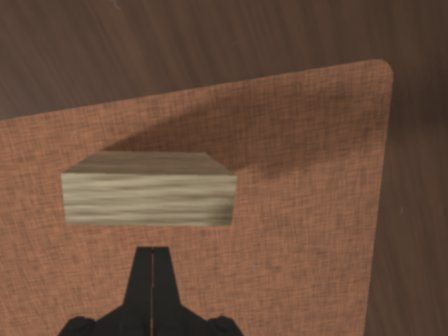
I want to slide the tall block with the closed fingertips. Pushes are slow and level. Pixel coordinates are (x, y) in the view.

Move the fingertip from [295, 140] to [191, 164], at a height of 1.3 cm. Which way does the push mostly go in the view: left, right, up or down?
left

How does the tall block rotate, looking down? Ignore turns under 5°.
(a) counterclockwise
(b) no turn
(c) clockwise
b
